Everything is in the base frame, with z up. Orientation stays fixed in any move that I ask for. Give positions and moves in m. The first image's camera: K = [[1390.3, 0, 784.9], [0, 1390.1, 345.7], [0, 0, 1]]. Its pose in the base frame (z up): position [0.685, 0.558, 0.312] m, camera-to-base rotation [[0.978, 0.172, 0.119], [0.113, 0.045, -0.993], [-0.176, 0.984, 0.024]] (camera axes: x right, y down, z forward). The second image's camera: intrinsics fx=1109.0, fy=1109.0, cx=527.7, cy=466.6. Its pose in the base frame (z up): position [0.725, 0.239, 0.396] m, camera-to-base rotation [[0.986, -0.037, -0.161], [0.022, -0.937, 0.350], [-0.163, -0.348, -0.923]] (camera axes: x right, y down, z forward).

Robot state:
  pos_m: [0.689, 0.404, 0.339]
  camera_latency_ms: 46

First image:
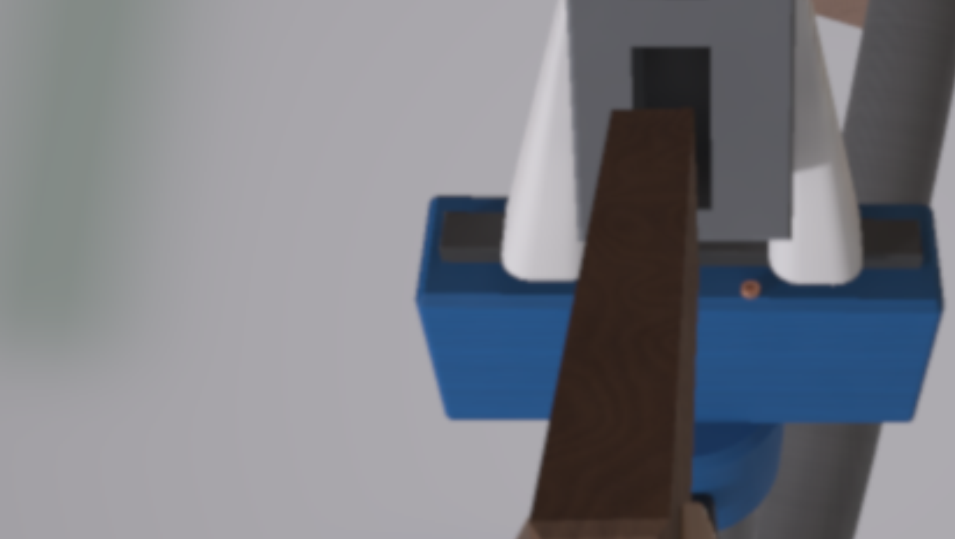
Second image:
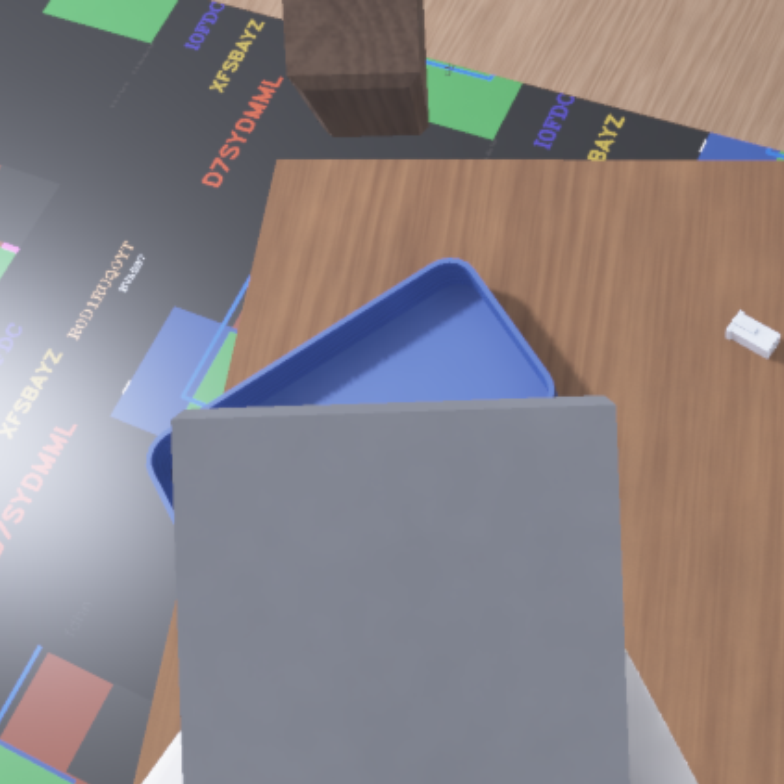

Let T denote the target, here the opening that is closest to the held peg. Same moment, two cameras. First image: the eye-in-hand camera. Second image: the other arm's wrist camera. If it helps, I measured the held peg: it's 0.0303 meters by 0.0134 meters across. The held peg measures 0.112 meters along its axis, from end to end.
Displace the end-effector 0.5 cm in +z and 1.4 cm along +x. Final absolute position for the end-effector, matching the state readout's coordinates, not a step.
[0.703, 0.404, 0.344]
